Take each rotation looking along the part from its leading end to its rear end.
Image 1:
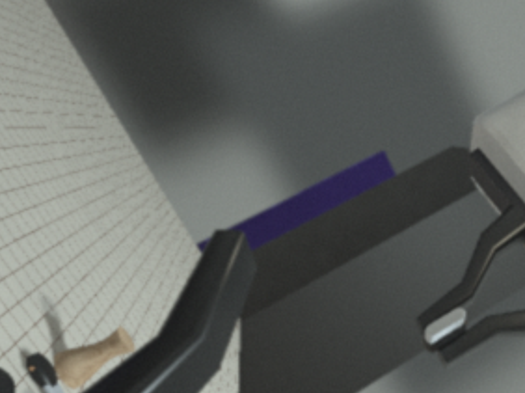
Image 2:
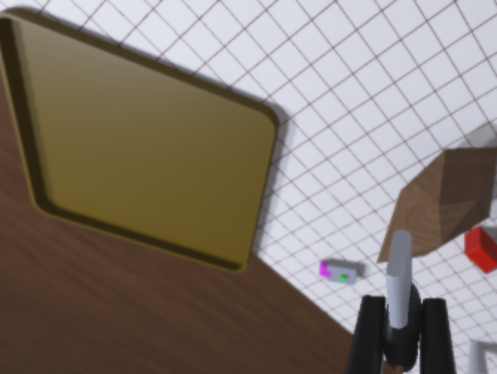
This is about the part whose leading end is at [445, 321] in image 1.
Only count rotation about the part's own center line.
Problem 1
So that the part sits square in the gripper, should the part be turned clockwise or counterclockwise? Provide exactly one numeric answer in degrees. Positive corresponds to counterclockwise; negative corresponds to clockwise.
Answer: 4
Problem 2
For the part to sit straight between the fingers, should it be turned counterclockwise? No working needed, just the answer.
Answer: Yes
